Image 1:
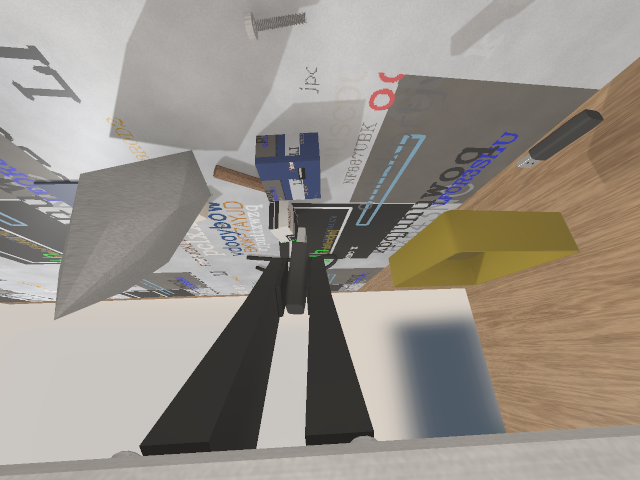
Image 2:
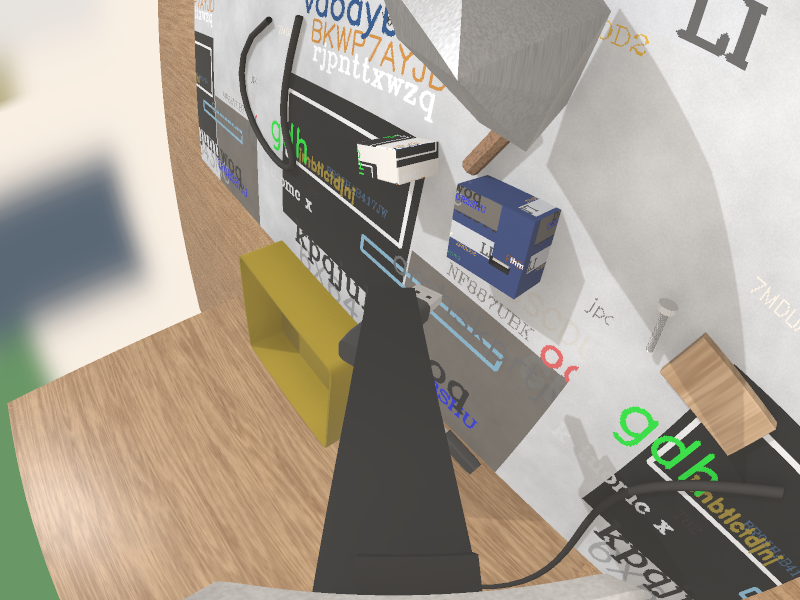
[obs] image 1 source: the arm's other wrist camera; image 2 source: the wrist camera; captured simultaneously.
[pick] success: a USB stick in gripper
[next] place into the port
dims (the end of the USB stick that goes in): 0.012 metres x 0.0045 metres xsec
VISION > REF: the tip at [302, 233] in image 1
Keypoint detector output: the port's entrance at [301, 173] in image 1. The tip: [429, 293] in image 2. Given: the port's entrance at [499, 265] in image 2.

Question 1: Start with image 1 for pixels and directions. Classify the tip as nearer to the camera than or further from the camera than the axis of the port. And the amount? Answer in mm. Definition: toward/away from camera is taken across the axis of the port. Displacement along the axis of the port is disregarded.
4 mm further
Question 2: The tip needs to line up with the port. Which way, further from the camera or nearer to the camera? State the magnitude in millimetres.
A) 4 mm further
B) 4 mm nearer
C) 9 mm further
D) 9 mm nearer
B
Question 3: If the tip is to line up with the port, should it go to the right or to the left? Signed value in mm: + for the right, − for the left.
+1
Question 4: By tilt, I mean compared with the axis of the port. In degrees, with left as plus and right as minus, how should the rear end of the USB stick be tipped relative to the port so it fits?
-5.9°
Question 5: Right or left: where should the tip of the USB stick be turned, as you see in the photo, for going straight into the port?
left
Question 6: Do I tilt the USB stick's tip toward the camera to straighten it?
Yes.
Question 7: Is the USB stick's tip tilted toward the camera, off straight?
No.
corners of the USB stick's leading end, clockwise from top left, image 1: [298, 227], [305, 227], [306, 239], [299, 239]
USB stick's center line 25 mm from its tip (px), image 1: [299, 267]
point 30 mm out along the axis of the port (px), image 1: [303, 211]
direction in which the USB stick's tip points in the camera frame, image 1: [0.04, -0.79, 0.61]
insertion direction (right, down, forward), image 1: [-0.06, -0.92, 0.39]
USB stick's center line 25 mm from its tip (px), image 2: [395, 321]
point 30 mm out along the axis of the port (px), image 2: [457, 288]
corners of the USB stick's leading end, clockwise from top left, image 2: [417, 283], [442, 294], [440, 303], [416, 292]
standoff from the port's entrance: 43 mm
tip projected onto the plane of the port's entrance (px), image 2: [493, 259]
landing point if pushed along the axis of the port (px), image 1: [300, 177]
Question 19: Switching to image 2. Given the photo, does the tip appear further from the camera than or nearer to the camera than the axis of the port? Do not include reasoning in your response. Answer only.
further
